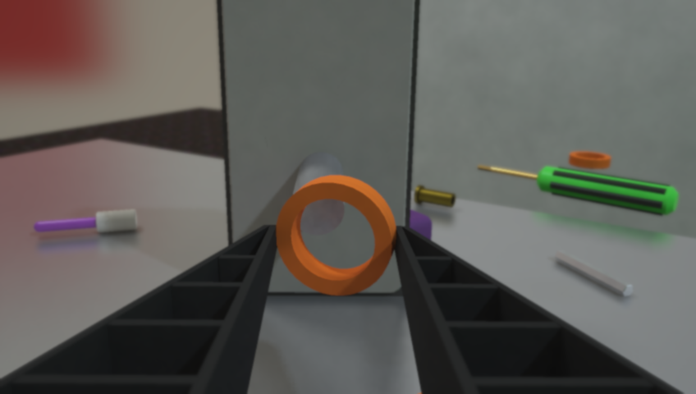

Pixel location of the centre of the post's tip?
[317, 209]
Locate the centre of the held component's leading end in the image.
[339, 230]
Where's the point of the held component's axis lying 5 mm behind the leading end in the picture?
[334, 237]
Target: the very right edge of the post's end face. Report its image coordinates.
[344, 210]
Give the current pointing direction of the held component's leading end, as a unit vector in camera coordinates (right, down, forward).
[0.25, -0.29, 0.92]
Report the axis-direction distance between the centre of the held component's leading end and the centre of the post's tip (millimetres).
23.9
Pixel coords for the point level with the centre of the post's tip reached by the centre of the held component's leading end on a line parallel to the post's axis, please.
[339, 202]
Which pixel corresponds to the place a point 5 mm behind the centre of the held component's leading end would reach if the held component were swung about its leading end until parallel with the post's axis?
[339, 237]
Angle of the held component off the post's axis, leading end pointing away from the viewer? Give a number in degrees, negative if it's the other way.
-1
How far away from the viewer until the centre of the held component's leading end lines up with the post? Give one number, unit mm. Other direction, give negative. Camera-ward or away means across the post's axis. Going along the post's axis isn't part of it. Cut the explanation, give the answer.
+2.5
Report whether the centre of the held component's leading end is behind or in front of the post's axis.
in front
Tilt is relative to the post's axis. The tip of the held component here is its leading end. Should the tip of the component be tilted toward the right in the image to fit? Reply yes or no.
no
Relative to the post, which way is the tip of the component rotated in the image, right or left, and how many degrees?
Right, 15 degrees
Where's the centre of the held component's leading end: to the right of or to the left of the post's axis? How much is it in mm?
6.4 mm right
